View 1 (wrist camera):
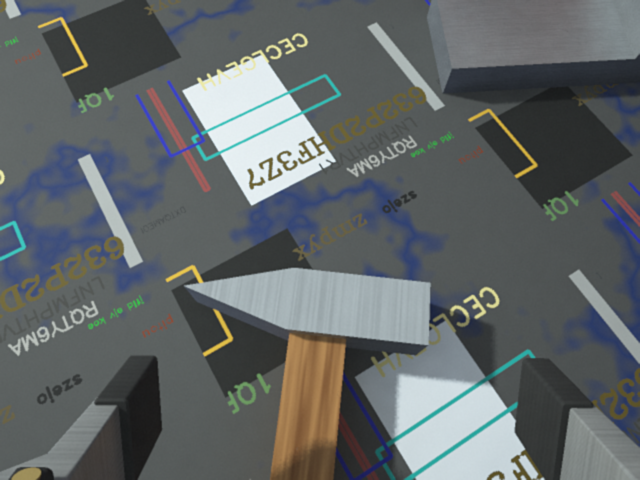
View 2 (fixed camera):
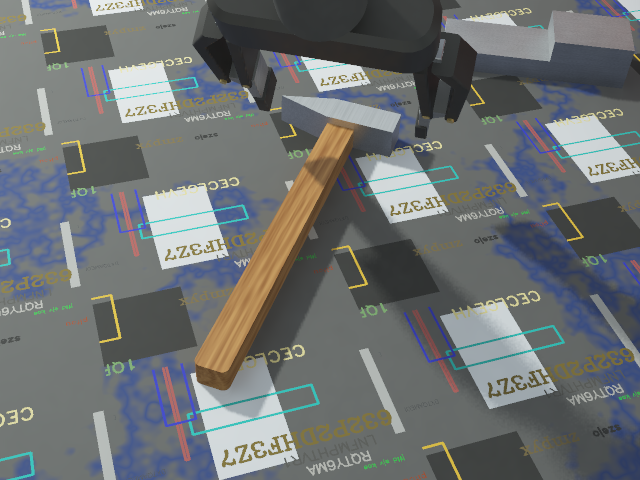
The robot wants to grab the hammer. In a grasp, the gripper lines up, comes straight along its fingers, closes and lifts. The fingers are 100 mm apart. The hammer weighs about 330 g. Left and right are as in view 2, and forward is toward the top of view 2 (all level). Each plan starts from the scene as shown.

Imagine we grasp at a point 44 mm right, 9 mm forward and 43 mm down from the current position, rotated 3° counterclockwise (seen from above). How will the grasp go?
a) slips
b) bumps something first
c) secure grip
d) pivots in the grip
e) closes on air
b

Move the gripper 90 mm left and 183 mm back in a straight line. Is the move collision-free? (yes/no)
yes

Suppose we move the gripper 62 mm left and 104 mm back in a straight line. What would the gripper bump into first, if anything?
Nothing
